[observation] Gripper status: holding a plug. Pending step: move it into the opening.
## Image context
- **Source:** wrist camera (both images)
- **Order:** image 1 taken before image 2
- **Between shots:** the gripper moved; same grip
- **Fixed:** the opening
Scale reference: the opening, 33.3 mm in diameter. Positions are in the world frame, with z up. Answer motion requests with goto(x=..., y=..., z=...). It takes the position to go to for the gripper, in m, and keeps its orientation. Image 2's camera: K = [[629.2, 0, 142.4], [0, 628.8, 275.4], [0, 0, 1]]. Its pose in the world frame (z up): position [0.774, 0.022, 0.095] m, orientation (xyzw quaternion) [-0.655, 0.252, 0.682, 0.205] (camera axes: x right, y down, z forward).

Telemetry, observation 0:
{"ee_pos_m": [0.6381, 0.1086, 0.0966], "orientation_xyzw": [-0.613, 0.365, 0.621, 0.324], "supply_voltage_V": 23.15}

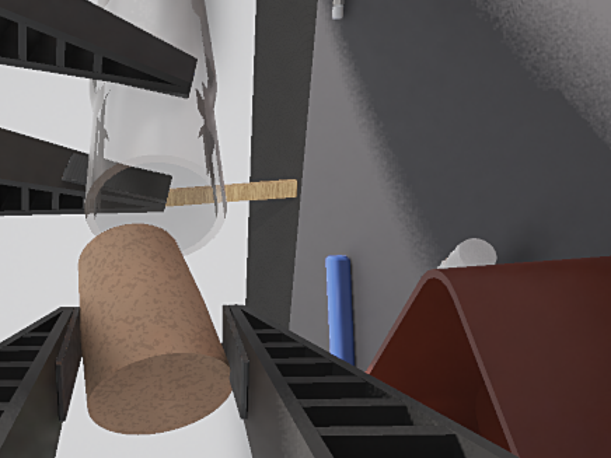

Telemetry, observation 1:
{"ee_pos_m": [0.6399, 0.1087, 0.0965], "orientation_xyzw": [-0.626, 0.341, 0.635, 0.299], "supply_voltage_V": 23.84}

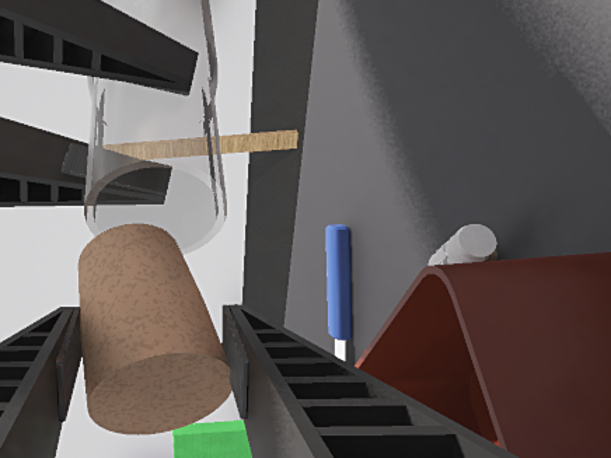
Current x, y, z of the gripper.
[0.6399, 0.1087, 0.0965]
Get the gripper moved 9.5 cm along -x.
goto(x=0.5449, y=0.1087, z=0.0965)
